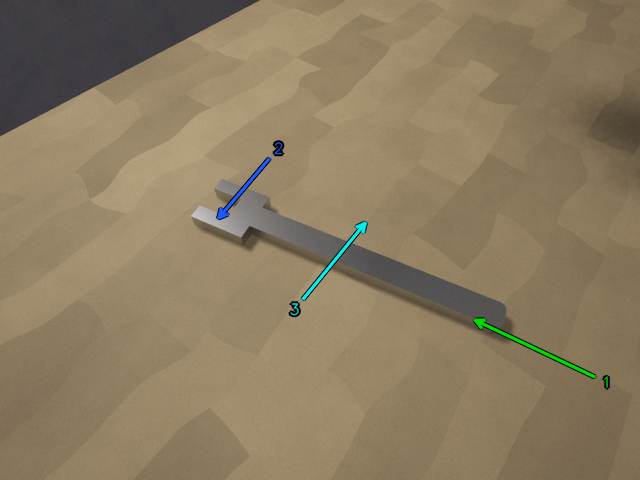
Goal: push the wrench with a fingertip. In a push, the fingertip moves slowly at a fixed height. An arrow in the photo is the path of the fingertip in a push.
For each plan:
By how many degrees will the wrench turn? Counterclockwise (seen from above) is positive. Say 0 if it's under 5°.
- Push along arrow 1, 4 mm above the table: 0
